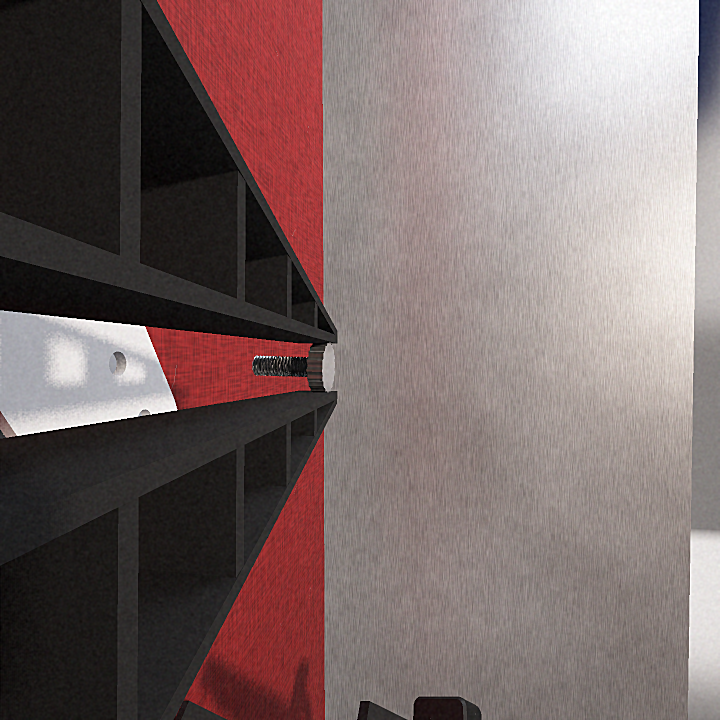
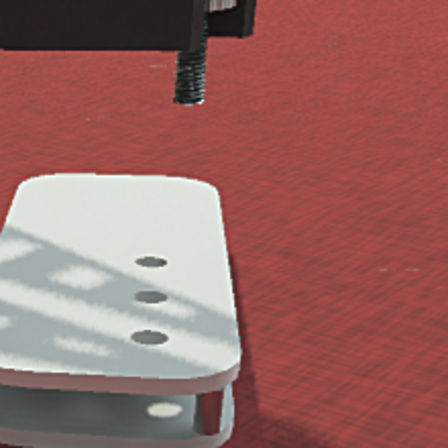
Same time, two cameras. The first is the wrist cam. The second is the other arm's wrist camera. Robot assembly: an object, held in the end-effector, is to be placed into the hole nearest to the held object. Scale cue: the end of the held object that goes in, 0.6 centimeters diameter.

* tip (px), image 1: (255, 365)
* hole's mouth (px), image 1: (117, 363)
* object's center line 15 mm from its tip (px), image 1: (305, 366)
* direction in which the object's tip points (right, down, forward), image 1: [-0.98, -0.02, 0.18]
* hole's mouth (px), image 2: (150, 296)
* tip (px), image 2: (188, 102)
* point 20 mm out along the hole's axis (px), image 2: (157, 203)
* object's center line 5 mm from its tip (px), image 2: (189, 75)
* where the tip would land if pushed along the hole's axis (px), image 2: (171, 303)
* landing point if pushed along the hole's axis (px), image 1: (130, 364)
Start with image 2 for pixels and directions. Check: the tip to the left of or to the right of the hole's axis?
right
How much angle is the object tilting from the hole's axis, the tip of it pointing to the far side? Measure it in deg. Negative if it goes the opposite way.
1
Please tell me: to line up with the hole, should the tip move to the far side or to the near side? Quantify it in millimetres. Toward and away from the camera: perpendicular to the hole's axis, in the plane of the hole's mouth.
3.1 mm to the far side
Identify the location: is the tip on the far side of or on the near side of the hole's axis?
near side
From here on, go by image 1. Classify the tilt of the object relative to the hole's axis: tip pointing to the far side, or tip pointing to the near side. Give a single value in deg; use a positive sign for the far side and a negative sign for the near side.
0
